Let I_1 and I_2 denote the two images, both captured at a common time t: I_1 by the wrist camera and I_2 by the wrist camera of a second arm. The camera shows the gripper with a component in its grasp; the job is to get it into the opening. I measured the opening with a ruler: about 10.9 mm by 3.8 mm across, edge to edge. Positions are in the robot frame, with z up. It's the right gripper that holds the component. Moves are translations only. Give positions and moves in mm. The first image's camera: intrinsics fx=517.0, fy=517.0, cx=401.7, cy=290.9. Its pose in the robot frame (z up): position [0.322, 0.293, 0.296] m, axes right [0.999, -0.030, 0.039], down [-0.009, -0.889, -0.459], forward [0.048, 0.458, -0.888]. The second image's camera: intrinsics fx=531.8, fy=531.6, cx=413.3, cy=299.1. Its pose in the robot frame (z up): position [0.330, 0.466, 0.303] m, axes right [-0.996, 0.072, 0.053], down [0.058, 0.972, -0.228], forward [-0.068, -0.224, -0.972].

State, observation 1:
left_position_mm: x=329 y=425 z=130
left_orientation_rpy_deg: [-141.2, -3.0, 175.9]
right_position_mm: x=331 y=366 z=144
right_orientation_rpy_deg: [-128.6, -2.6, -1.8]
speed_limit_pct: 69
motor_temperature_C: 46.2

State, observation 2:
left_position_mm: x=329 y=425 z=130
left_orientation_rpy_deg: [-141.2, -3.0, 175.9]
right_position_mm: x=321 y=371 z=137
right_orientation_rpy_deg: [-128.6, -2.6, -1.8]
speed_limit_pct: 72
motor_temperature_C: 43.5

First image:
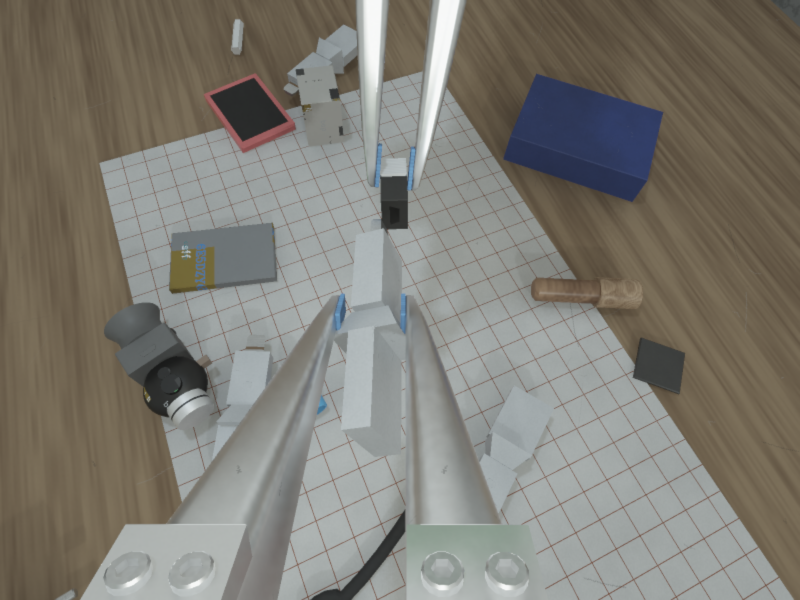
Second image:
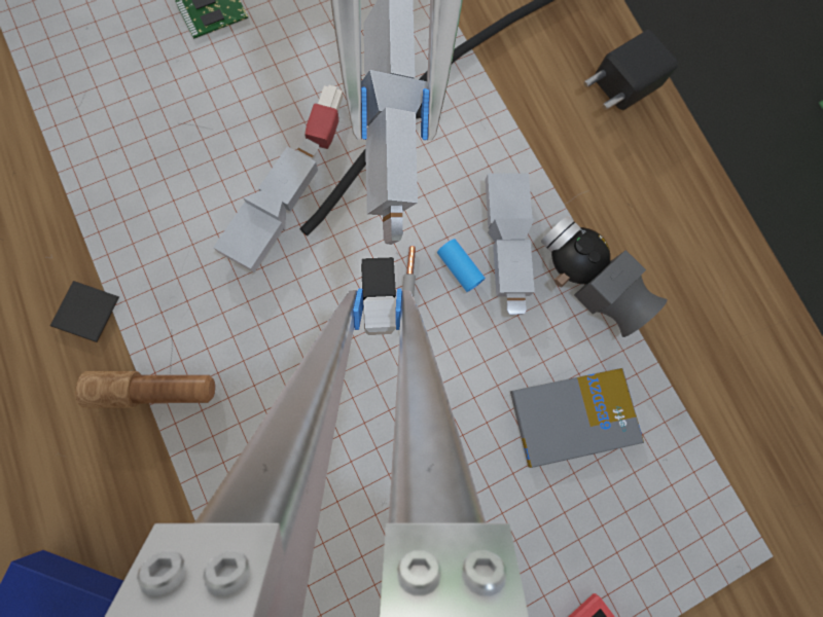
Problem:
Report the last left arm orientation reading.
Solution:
[-141.2, -3.0, 175.9]

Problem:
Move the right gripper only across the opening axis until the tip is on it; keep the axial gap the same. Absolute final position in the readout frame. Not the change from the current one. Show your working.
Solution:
Now at x=321 y=371 z=137
Move by x=6 y=0 z=-2
x: 321 + 6 = 327
y: 371 + 0 = 371
z: 137 - 2 = 135
So: x=327 y=371 z=135

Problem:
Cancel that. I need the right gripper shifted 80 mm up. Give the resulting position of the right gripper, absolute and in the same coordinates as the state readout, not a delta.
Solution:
x=321 y=371 z=217
